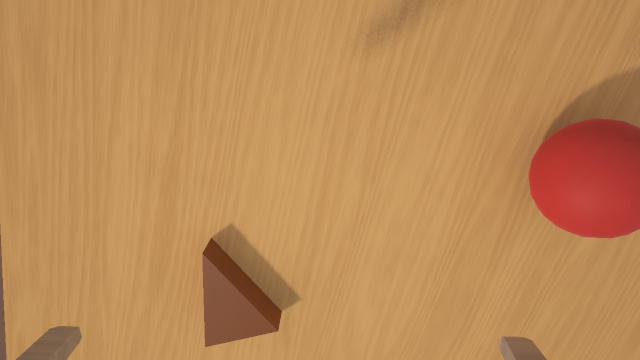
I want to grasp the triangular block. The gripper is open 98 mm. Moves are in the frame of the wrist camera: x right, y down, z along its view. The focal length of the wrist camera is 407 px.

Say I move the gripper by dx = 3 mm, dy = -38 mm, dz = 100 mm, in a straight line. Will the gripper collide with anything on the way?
Yes.
